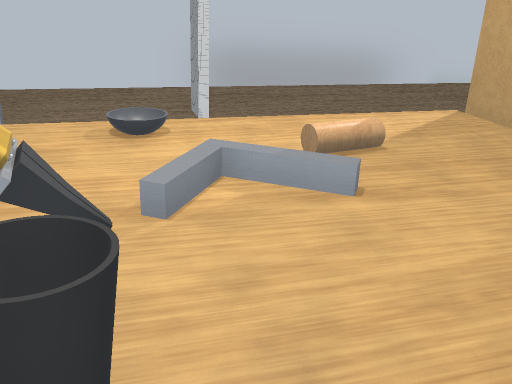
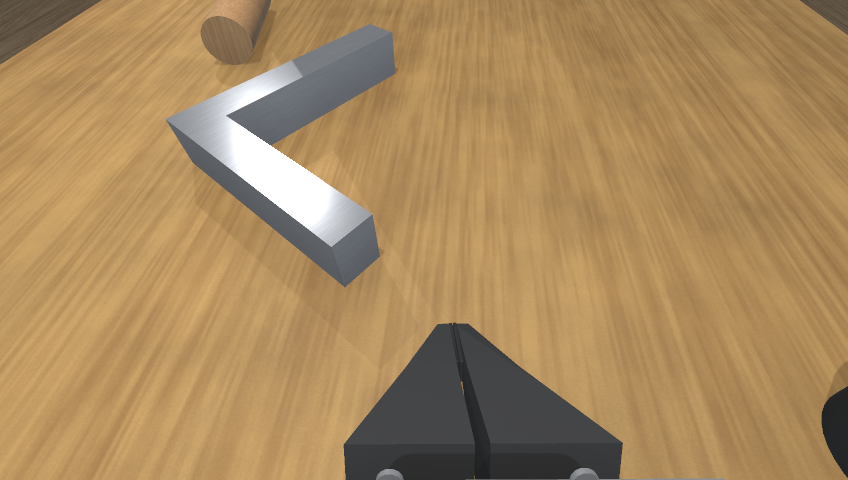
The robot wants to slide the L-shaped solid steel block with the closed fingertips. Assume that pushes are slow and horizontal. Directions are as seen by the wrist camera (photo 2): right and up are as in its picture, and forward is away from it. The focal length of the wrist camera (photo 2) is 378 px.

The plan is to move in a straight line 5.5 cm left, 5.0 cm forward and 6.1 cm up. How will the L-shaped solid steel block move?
It slides along with almost no turn.

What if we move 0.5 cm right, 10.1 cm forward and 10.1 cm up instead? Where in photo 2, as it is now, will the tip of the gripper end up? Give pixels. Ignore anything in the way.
[448, 144]

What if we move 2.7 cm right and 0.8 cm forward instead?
[514, 326]

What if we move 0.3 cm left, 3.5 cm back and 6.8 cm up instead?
[452, 140]

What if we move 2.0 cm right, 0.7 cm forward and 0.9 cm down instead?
[499, 347]

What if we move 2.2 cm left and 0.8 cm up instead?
[397, 311]

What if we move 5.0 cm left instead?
[330, 331]
